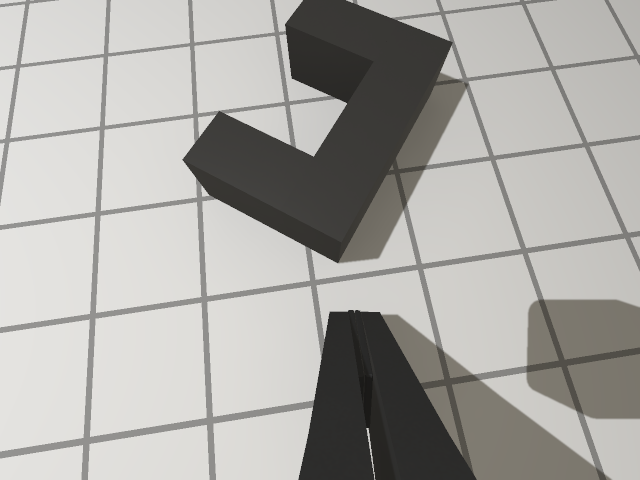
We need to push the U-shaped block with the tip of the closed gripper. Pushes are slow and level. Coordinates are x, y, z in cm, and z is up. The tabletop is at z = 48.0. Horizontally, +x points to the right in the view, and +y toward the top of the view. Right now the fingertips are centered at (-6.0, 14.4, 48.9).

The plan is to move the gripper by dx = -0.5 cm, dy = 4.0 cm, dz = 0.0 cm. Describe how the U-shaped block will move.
It slides along with almost no turn.

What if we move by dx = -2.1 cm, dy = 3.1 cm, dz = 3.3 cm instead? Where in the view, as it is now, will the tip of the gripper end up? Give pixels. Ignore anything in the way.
(284, 211)

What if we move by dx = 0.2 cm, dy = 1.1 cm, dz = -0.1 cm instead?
(357, 298)

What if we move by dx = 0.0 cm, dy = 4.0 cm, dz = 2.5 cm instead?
(356, 191)

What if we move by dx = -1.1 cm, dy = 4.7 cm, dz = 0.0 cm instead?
(320, 204)
